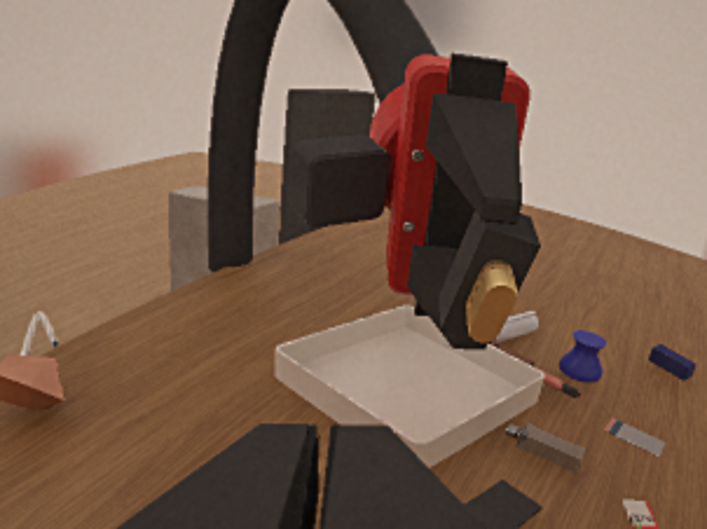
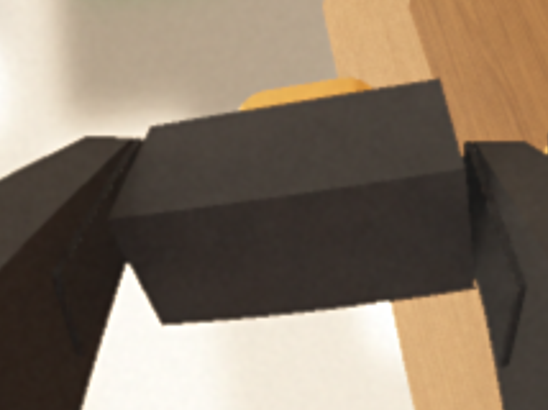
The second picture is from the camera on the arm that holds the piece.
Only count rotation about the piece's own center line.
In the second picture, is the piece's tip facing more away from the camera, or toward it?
away
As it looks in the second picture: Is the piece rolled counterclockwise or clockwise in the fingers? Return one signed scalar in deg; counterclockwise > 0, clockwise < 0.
11
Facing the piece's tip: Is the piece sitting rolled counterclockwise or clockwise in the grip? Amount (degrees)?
clockwise, 11 deg
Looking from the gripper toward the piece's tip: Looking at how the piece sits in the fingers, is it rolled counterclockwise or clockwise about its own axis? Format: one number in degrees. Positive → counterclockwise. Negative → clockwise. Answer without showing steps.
11
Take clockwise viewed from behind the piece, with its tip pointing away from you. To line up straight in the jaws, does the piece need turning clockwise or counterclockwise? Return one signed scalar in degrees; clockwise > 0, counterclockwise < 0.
11
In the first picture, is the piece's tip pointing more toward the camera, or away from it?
toward
